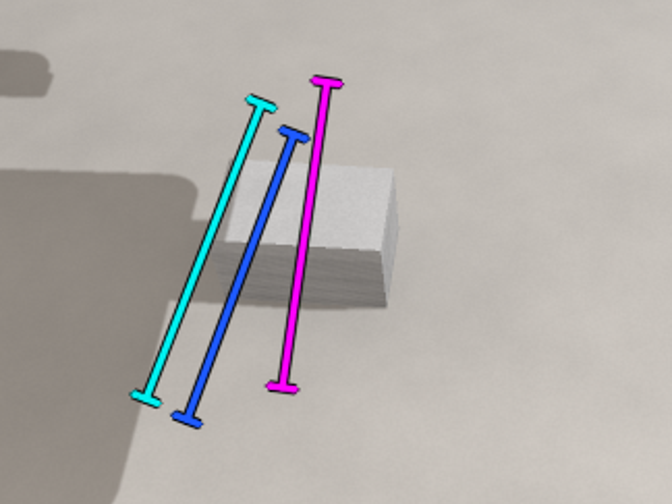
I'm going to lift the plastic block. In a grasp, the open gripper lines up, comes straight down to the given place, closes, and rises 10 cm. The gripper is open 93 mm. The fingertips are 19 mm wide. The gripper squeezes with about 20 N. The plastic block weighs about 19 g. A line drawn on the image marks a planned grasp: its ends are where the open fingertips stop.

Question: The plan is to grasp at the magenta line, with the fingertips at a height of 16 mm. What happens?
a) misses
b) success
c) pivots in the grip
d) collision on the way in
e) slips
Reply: b
